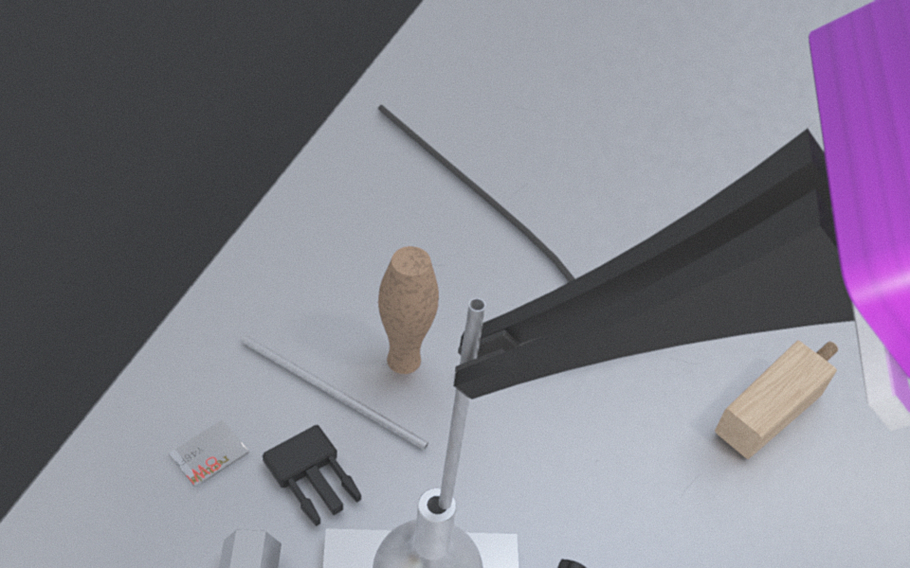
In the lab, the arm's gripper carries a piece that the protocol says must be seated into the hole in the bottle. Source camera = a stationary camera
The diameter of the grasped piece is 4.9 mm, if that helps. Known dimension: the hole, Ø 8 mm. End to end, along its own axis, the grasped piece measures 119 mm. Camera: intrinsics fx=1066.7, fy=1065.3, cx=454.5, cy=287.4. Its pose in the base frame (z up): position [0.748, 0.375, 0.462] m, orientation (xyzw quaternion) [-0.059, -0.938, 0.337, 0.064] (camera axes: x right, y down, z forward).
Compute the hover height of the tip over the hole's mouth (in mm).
1 mm
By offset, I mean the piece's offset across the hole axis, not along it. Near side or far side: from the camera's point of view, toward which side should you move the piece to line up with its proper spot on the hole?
Near side
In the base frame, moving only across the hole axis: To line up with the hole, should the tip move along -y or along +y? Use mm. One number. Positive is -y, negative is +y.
0
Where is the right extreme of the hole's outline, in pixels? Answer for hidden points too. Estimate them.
(447, 506)
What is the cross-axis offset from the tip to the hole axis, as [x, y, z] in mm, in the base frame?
[2.9, 0.0, 0.0]
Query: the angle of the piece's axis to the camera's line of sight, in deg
28 deg
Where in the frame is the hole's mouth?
(437, 504)
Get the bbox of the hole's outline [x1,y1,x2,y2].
[426, 495, 447, 514]
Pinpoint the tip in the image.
(445, 503)
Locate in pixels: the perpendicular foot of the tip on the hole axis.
(437, 504)
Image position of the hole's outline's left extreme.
(426, 503)
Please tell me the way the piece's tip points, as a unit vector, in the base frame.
[0.00, -0.01, -1.00]
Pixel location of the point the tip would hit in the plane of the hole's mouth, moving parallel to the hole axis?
(445, 504)
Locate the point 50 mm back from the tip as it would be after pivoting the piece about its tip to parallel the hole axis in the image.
(455, 431)
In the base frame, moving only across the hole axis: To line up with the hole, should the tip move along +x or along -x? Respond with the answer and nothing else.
+x
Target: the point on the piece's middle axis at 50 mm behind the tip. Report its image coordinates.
(456, 432)
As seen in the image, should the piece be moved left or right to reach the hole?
Left
